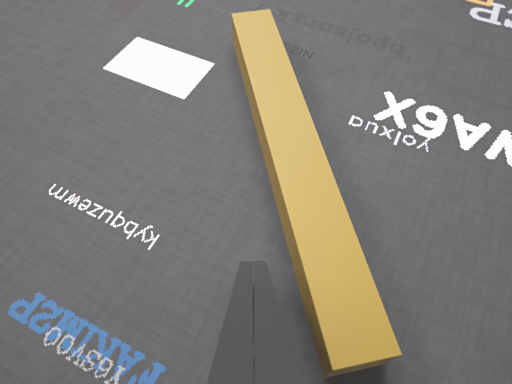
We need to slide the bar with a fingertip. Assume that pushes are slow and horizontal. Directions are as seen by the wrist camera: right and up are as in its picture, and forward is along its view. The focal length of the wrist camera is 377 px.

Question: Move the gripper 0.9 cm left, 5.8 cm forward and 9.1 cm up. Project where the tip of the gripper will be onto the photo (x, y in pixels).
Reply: (237, 64)

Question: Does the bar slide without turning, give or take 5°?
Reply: Yes.

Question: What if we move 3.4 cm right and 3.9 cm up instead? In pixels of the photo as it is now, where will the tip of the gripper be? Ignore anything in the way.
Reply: (351, 159)
